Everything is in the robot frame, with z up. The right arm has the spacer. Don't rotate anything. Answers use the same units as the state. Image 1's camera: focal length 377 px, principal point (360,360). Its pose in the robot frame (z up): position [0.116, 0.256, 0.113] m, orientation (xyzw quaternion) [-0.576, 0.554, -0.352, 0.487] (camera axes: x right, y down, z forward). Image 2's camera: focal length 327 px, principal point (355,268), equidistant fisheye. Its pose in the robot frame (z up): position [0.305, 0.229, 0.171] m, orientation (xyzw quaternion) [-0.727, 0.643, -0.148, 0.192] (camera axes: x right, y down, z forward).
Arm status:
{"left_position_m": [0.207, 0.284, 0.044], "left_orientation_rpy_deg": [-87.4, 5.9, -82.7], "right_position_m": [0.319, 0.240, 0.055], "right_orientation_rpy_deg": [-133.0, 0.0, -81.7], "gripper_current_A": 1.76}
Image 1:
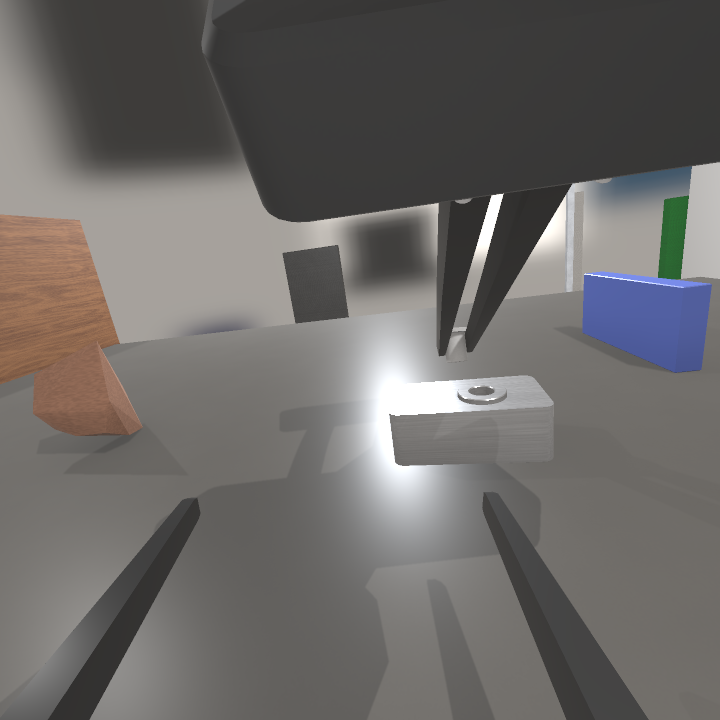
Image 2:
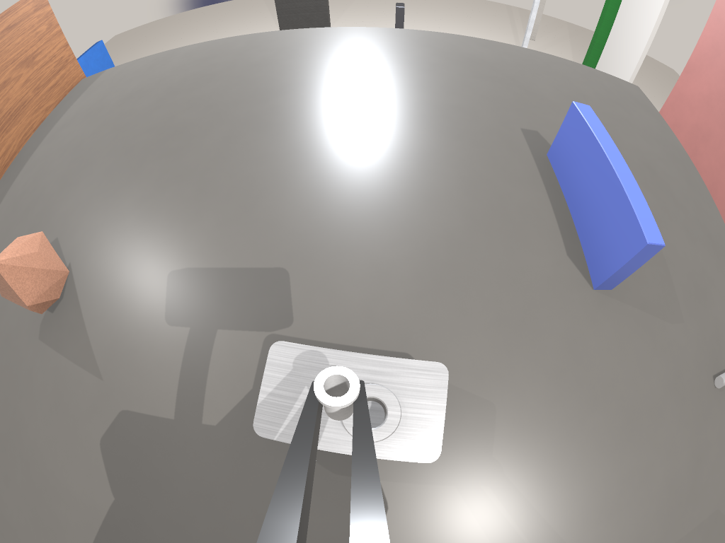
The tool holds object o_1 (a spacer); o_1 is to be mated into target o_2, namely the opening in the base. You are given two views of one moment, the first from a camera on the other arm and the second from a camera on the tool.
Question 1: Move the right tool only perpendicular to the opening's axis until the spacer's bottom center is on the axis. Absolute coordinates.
[0.319, 0.228, 0.055]
